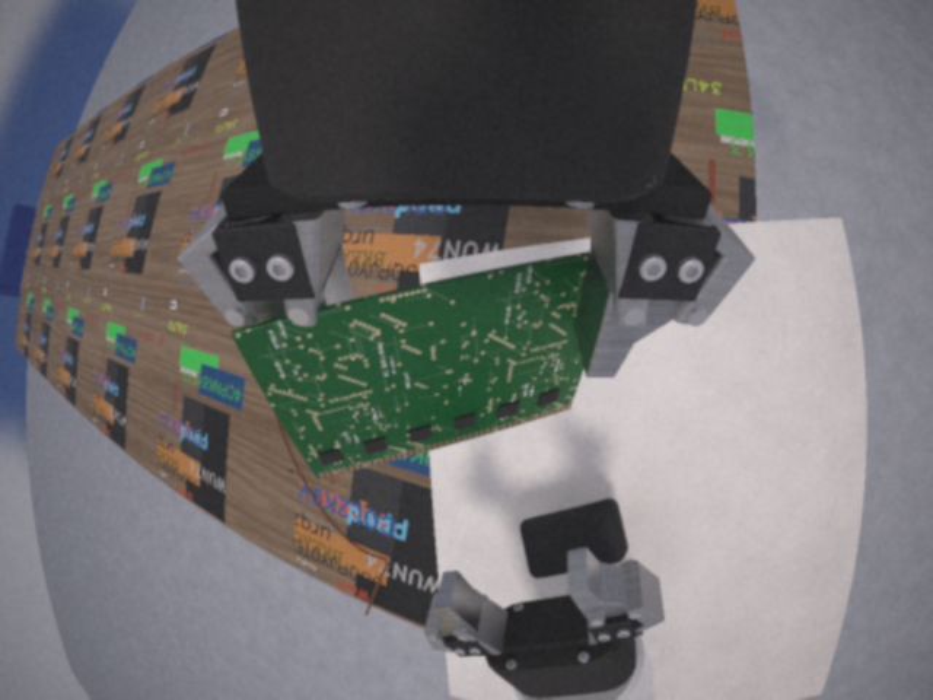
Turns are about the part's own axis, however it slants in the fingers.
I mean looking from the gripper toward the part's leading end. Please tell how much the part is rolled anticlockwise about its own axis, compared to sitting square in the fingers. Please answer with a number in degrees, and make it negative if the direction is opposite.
18
